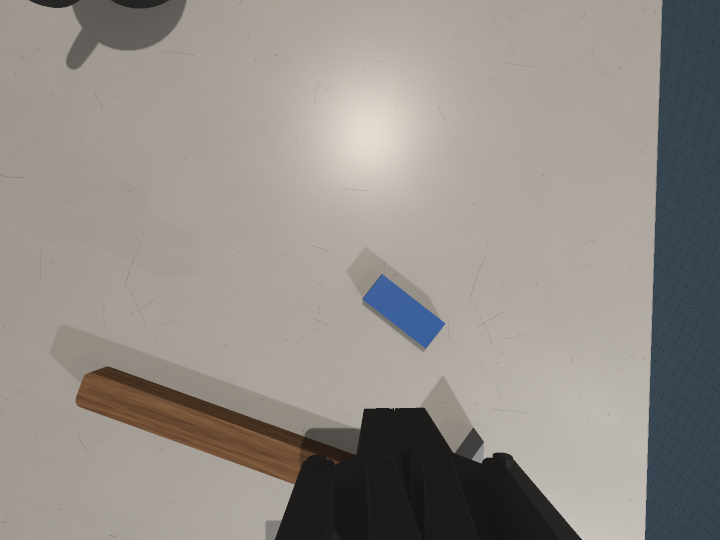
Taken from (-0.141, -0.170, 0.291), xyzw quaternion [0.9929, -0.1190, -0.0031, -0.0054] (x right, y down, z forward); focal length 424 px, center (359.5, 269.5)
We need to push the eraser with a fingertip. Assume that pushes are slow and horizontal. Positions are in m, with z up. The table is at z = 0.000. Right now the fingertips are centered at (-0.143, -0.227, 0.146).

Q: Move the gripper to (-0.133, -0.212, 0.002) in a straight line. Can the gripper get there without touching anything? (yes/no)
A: no
